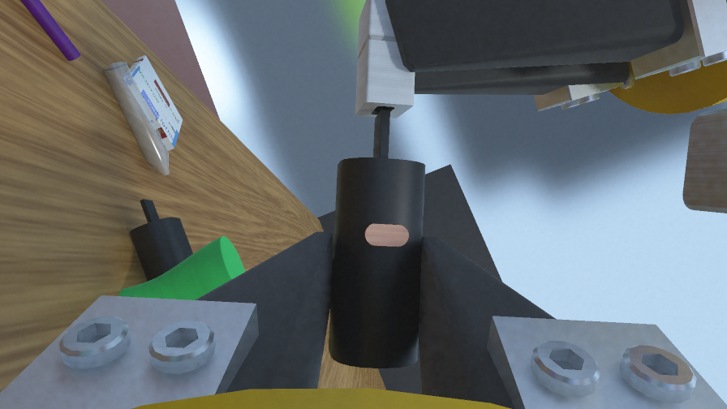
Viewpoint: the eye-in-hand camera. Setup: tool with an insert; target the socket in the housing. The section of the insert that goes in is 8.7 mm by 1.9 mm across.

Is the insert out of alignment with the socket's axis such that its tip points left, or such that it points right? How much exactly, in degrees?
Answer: 0°
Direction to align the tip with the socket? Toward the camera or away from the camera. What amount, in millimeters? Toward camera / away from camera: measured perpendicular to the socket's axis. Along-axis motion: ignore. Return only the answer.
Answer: 0 mm
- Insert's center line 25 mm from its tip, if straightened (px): x=377, y=224
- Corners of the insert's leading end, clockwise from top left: x=381, y=109, x=390, y=109, x=382, y=118, x=375, y=117
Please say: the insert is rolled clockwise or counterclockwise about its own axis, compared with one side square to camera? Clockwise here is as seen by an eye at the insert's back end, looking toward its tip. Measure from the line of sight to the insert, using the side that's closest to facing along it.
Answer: Clockwise
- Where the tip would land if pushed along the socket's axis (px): x=382, y=110
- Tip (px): x=382, y=114
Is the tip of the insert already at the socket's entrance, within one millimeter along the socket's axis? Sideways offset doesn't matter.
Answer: Yes
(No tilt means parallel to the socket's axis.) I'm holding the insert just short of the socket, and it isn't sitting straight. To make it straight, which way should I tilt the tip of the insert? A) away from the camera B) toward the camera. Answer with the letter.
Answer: B
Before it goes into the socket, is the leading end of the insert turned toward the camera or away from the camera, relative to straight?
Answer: away
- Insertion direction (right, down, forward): [0.04, -1.00, -0.03]
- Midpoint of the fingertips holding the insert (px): x=375, y=266
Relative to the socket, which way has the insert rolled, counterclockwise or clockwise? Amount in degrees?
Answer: 0°
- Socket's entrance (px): x=382, y=110
